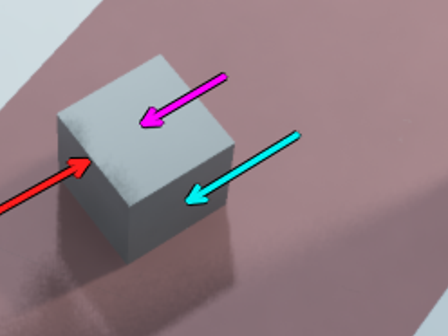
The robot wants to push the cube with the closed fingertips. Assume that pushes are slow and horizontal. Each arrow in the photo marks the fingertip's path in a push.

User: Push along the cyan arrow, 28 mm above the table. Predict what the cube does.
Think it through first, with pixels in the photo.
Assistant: The push goes from (296, 135) to (189, 201).
In the photo, it goes mostly left.
The center of mass is at (143, 160).
The push's line passes below the center of mass.
Pushing left, below the center of mass, turns it clockwise.
Answer: It slides, and turns clockwise by about 45° (seen from above).
